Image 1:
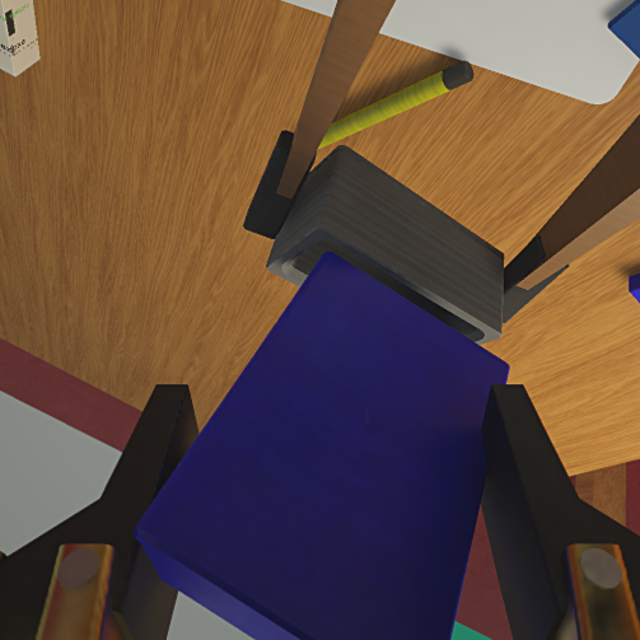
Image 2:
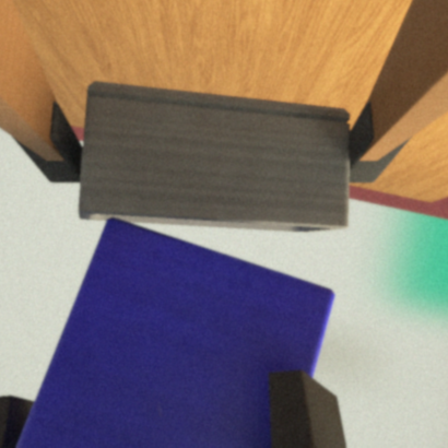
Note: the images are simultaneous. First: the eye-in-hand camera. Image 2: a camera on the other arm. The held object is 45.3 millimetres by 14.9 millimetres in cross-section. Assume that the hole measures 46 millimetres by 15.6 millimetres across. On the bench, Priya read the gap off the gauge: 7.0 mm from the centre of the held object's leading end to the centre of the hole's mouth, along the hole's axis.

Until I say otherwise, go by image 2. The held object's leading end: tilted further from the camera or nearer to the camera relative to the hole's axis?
further
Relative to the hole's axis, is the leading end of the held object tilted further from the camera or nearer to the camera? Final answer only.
further
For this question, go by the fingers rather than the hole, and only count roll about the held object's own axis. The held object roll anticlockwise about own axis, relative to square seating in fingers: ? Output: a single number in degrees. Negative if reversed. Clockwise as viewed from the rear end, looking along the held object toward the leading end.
-24
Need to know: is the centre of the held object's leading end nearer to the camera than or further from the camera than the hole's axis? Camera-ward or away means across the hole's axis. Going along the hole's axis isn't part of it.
nearer
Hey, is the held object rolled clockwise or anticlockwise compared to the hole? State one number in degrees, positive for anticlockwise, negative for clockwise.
+16
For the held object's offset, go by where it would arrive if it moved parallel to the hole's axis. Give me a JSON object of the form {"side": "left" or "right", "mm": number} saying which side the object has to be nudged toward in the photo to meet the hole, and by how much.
{"side": "left", "mm": 2.6}
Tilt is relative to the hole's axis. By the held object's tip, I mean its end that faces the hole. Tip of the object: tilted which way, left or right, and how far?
16° to the right
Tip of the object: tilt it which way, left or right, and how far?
16° to the left
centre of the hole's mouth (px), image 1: (385, 303)
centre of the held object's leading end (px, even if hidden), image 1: (404, 323)
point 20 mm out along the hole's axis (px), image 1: (371, 384)
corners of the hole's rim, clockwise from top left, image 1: (285, 270), (323, 242), (481, 335), (435, 351)
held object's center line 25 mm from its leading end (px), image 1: (363, 416)
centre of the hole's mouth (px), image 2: (208, 223)
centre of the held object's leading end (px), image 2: (220, 257)
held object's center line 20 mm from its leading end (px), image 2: (186, 357)
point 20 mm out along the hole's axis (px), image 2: (204, 320)
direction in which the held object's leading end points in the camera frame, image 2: [0.32, -0.91, 0.26]
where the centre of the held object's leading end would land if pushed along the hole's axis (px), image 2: (221, 222)
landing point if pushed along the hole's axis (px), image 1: (408, 296)
